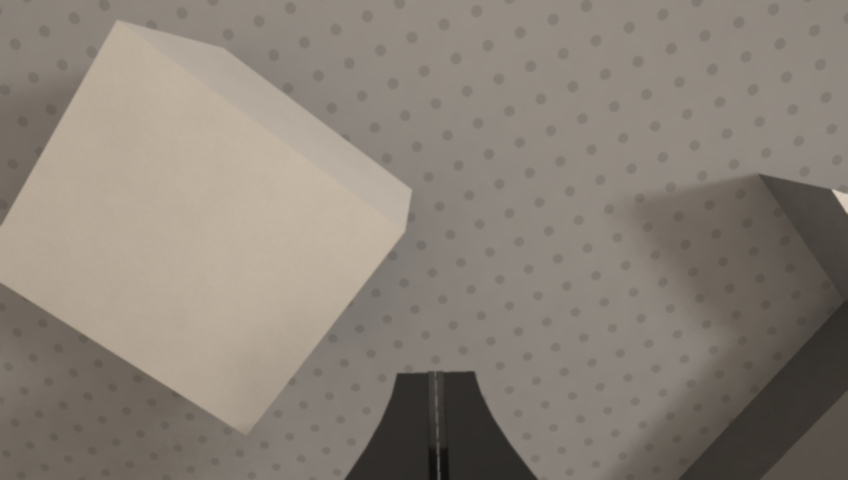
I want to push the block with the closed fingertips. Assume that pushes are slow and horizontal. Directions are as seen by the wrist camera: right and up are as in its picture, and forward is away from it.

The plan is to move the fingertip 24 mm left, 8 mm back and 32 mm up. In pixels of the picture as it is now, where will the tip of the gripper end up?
(326, 252)

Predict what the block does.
It slides, and turns counterclockwise by about 15° (seen from above).

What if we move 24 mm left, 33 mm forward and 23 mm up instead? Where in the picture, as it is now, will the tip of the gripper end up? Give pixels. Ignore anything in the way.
(354, 278)

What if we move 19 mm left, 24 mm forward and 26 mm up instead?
(368, 271)

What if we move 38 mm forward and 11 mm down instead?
(433, 388)
